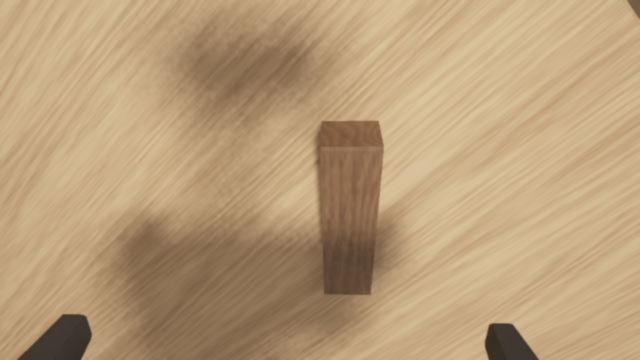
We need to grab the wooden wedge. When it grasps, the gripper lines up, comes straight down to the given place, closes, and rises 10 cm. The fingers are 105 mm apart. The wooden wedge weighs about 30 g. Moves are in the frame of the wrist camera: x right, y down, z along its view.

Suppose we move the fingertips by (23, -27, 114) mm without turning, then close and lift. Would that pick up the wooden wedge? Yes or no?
Yes

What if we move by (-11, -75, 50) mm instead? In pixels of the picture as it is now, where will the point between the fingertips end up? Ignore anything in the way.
(266, 81)

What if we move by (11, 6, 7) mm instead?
(328, 341)

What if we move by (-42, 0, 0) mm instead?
(125, 329)

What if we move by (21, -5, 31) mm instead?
(358, 283)

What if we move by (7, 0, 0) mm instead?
(313, 329)

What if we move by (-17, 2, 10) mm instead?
(228, 326)

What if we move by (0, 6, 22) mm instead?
(291, 327)

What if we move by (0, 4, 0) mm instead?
(286, 343)
